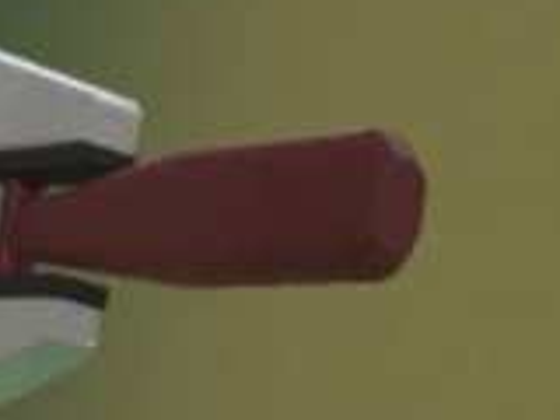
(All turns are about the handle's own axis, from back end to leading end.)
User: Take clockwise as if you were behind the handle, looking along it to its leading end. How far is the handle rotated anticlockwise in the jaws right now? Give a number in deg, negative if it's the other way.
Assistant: -4

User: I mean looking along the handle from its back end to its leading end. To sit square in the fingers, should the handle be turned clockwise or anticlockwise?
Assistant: Anticlockwise
